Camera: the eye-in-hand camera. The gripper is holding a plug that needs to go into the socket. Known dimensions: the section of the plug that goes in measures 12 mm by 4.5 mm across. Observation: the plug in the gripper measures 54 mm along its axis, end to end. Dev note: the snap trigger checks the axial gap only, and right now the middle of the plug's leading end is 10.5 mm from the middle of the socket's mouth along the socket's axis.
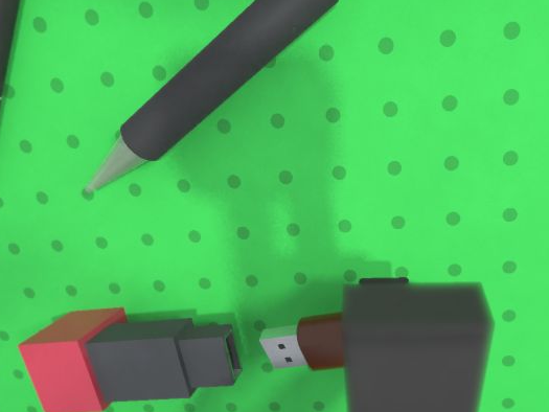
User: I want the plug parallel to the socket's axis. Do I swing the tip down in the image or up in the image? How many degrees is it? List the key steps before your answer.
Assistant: Tip at (268, 349)
20 mm back along its center line: (334, 341)
If it were straight, that would be at (337, 345)
The difference has a component of 4.0 px up in the image
At about 3.65 px/mm, that's 4.0 / 3.65 = 1.1 mm
Its tail end leans asin(1.1 / 20) = 3° that way, so its tip points down in the image
So: Up, 3 deg
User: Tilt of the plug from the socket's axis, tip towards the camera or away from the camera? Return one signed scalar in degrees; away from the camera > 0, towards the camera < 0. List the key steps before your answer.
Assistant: Tip at (268, 349)
20 mm back along its center line: (334, 341)
If it were straight, that would be at (337, 345)
The difference has a component of 1.8 px towards the camera
At about 0.71 px/mm, that's 1.8 / 0.71 = 2.5 mm
Its tail end leans asin(2.5 / 20) = 7° that way, so its tip points away from the camera
So: +7
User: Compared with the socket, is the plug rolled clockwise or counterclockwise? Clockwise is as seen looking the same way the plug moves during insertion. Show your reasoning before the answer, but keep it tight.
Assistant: Across its tip, its midline runs from (260, 334) to (276, 363)
Matched to the socket, that would run from (262, 331) to (274, 367)
So it's rolled about 16° counterclockwise
So: Counterclockwise
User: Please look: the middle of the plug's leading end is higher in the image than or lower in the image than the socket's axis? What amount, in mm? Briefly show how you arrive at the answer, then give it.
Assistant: Tip at (268, 349), socket at (233, 354)
Gap along the axis ≈ 10.5 mm
Pushed straight in, it lands at (234, 351)
Its miss has a component of 2.6 px up in the image
Scale that way ≈ 3.52 px/mm
Offset = 2.6 / 3.52 = 0.7 mm
So: Higher, 0.7 mm
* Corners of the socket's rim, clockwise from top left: (231, 331), (240, 368), (234, 378), (225, 339)
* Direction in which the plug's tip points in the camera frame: [-0.95, 0.16, 0.26]
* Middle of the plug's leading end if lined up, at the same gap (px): (268, 352)
